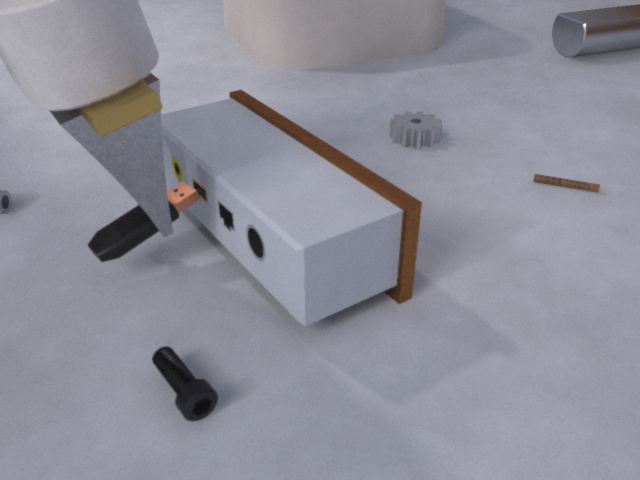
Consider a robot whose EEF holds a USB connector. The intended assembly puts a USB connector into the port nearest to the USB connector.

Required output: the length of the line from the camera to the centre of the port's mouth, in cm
27.5 cm

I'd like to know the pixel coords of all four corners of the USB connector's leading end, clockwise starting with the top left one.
(183,180), (197,190), (201,198), (186,188)

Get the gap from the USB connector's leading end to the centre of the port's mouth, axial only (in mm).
3.6

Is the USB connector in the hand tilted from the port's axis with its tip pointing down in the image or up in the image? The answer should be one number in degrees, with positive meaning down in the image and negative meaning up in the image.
-16.0

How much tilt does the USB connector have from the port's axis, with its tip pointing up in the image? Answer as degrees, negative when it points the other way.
16.0

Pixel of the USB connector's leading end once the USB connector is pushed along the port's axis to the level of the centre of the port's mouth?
(199,187)

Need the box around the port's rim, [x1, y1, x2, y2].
[193, 179, 207, 202]

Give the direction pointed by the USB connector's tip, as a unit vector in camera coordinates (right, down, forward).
[0.74, -0.56, 0.37]

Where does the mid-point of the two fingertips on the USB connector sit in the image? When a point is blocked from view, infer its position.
(157,221)

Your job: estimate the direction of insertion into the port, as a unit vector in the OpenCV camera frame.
[0.83, -0.31, 0.47]

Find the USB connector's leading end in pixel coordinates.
(191,189)

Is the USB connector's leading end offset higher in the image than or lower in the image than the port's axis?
Higher

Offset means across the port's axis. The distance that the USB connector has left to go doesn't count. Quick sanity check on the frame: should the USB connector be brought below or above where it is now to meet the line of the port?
Below

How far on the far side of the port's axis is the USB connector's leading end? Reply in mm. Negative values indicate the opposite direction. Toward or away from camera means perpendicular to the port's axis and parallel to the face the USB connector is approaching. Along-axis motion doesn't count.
-0.8

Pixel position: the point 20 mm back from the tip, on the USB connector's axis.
(152,215)

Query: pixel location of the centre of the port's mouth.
(200,190)

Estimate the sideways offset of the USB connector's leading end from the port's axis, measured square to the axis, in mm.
1.6
